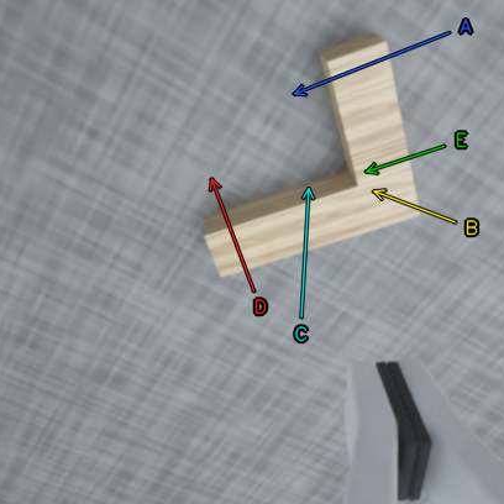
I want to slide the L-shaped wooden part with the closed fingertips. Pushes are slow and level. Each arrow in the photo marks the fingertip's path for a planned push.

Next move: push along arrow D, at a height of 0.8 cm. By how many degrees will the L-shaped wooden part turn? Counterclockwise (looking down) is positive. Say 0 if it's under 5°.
-39
